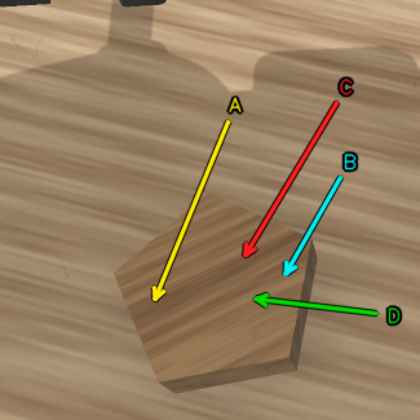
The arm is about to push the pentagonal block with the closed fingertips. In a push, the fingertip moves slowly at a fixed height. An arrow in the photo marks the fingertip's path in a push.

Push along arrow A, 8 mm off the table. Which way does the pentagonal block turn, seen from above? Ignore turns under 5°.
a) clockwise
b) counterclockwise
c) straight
b

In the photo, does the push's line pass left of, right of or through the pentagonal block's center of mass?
Left of it

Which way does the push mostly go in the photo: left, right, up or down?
down

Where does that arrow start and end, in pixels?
From (228, 121) to (155, 299)
